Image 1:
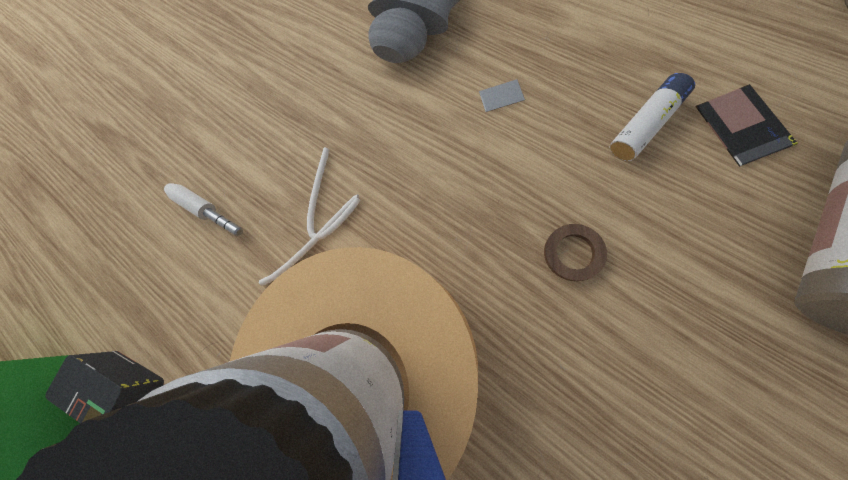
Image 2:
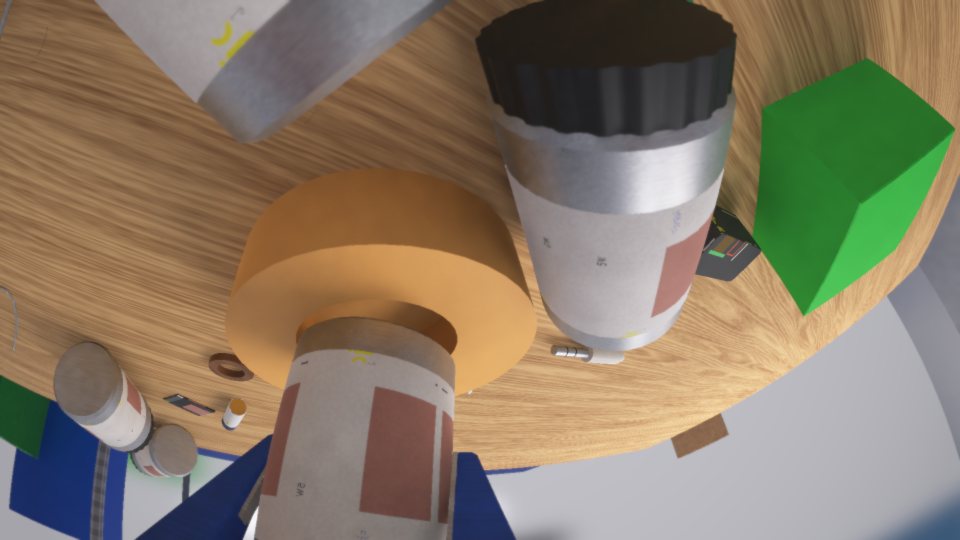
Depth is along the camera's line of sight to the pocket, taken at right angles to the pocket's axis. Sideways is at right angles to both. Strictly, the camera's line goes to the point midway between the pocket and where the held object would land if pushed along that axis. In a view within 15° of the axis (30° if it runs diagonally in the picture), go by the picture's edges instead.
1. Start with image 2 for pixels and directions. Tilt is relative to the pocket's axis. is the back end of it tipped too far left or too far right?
left
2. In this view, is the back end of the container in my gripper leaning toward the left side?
Yes
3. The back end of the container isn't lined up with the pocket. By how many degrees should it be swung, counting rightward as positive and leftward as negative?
+10°
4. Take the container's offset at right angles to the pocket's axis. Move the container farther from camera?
Yes
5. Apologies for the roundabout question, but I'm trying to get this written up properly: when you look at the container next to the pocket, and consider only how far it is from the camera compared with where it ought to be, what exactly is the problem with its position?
It's too close to the camera
